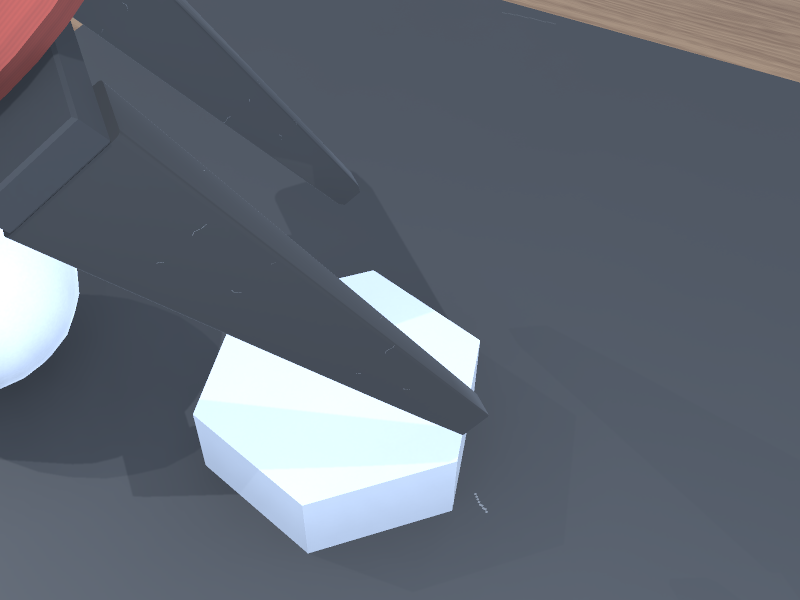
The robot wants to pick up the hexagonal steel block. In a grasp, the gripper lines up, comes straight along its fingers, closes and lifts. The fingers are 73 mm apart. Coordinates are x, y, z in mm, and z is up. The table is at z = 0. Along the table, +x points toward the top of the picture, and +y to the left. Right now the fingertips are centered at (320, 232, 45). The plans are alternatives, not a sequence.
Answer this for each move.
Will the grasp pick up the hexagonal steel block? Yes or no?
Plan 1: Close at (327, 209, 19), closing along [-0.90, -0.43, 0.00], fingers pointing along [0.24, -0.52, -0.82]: No
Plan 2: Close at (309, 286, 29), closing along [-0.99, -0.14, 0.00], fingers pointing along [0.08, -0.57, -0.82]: No
